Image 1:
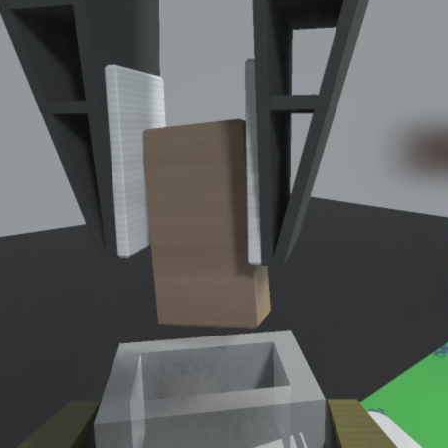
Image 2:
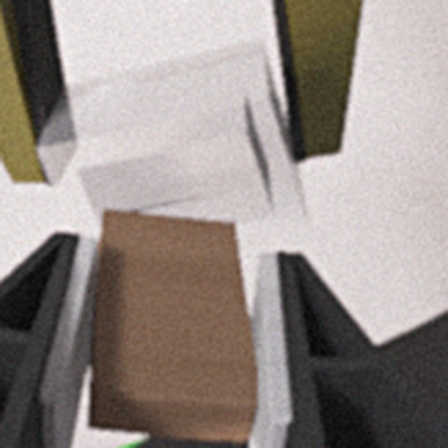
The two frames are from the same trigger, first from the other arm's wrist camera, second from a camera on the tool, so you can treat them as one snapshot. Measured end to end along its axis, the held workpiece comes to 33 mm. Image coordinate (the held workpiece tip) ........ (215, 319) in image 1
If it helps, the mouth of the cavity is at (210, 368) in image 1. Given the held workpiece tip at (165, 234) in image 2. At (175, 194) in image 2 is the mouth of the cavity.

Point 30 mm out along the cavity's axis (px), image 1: (204, 195)
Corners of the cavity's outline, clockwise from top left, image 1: (140, 353), (273, 341), (290, 385), (130, 402)
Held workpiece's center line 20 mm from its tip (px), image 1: (205, 203)
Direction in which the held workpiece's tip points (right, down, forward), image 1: [0.07, 0.99, 0.08]
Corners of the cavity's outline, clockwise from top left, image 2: (75, 169), (245, 131), (273, 216), (109, 251)
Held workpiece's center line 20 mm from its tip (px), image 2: (169, 338)
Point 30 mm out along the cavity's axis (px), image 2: (162, 327)
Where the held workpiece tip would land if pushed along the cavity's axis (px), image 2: (169, 202)
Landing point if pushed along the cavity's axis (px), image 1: (217, 364)

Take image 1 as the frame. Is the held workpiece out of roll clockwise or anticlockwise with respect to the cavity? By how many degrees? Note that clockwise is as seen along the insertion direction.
25° clockwise

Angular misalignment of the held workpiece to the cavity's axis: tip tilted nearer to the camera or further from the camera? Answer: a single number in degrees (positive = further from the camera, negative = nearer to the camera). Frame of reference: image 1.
-6

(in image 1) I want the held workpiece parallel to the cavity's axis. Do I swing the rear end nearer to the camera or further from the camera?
Nearer

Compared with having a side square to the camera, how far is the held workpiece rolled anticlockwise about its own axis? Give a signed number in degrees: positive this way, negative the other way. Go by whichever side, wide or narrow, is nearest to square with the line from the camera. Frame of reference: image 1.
-24

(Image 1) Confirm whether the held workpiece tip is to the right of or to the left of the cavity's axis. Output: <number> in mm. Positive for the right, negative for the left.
1.2

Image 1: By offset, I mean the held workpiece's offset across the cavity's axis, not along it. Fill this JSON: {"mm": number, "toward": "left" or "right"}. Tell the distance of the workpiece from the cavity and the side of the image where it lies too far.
{"mm": 1.2, "toward": "right"}

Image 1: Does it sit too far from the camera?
Yes.

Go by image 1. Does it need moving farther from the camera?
No.

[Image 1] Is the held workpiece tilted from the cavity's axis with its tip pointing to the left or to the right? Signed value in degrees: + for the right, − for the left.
3

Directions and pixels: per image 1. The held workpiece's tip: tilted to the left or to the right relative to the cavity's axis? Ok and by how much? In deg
3° right

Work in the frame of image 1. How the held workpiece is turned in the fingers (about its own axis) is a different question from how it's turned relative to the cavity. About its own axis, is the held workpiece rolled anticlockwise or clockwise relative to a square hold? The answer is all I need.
Clockwise

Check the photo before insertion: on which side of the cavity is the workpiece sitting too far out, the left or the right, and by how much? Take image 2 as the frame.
The left, 0.7 mm
